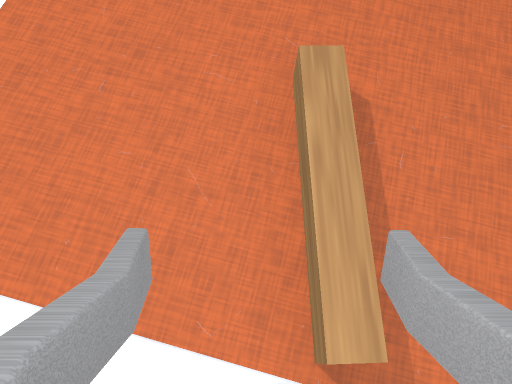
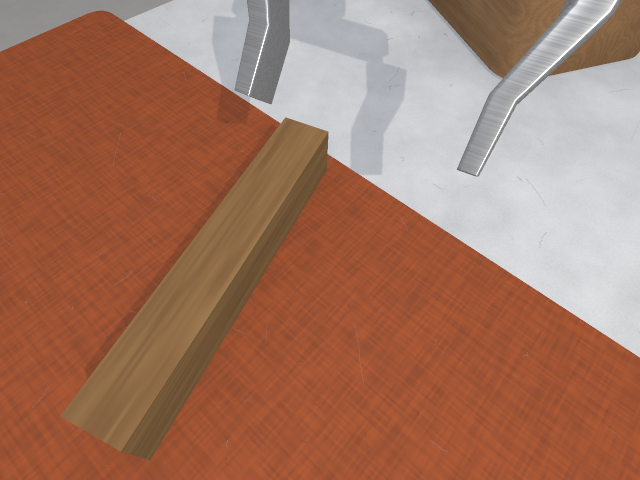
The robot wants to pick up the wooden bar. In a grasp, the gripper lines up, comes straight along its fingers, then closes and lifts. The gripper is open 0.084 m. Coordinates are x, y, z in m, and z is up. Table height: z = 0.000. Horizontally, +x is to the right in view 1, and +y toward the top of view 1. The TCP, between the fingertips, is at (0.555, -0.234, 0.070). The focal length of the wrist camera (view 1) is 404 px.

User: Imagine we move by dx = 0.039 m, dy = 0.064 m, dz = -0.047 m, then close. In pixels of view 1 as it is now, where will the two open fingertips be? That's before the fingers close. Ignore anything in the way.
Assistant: (254, 157) and (412, 159)

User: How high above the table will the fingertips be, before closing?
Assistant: 0.024 m

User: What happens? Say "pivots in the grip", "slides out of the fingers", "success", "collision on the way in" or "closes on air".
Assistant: success
